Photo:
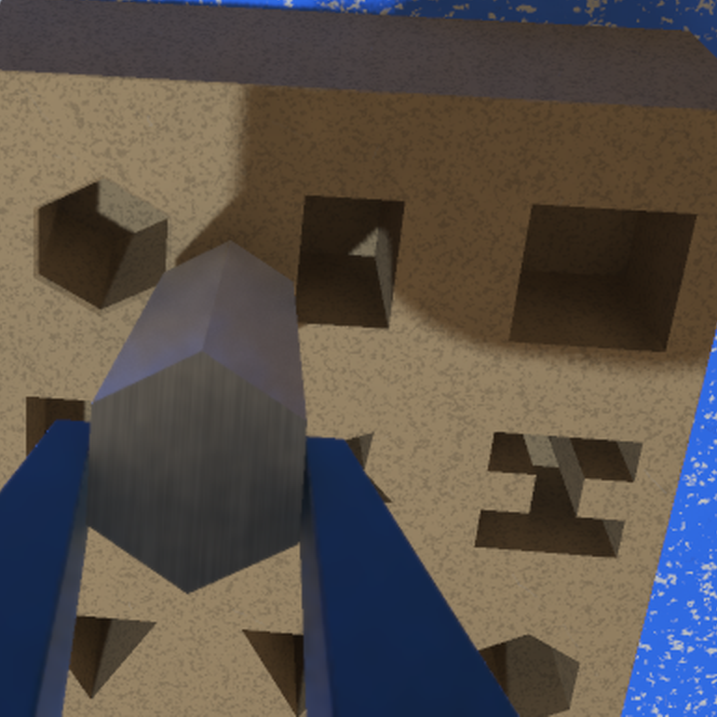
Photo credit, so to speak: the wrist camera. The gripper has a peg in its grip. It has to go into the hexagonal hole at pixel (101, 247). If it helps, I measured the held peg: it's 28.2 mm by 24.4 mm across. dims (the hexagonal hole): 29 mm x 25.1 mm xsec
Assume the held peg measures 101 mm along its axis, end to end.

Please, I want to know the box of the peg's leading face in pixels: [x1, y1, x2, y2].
[160, 244, 292, 383]
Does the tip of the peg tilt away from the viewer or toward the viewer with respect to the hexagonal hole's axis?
Away
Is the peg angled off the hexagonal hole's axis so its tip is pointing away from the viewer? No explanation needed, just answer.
Yes
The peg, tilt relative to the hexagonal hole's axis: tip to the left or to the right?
Right
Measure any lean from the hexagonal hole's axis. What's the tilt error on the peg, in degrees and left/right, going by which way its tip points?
4° right
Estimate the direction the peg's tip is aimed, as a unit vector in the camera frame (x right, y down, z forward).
[0.12, -0.06, 0.99]
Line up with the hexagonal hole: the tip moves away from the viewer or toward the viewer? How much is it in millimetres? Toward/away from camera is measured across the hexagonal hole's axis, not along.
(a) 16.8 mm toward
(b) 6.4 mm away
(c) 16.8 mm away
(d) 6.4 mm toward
d
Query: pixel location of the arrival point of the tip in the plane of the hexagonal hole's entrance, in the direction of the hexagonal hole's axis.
(226, 291)
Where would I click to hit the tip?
(226, 313)
